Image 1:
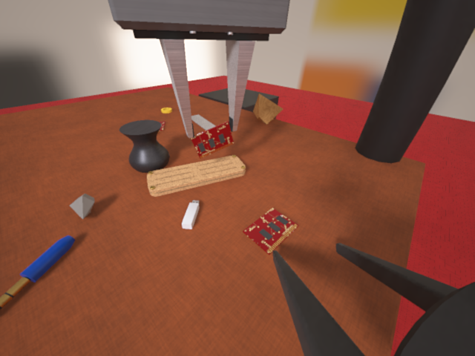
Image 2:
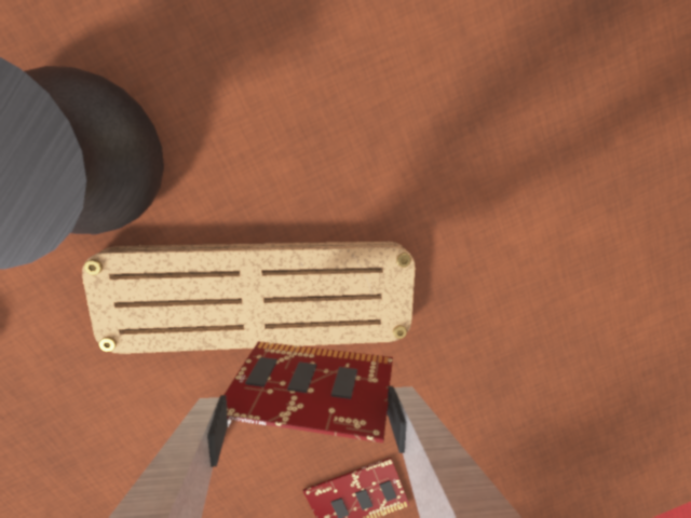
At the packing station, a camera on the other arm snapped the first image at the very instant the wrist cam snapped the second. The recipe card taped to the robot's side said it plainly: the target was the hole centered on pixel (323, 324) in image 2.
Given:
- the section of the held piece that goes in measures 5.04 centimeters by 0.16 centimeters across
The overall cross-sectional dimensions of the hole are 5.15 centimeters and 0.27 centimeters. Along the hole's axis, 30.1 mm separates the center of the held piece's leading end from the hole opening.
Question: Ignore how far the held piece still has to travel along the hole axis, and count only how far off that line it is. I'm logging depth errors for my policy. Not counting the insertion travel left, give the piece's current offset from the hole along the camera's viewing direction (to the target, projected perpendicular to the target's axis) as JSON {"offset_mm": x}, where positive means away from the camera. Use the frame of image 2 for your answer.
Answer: {"offset_mm": -5}
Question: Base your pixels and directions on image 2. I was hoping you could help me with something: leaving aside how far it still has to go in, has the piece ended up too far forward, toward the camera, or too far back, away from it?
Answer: forward
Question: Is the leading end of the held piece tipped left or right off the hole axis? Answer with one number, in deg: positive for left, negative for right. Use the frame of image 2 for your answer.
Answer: -16.7
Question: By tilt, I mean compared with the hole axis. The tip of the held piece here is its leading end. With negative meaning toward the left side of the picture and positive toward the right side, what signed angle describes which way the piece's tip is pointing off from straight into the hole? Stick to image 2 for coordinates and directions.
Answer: +16.7°
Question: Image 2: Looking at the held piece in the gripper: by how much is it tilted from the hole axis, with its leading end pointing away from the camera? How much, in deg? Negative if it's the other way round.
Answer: -6.3
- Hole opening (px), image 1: [219, 170]
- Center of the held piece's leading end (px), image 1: [217, 150]
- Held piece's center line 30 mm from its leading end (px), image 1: [210, 133]
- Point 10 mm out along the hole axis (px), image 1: [219, 165]
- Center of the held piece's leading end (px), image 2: [323, 350]
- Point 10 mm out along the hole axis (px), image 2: [325, 334]
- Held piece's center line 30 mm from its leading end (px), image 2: [300, 412]
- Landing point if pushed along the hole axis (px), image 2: [320, 314]
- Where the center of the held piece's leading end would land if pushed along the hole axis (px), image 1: [217, 169]
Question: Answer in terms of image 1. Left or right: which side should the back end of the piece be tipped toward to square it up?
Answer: Right
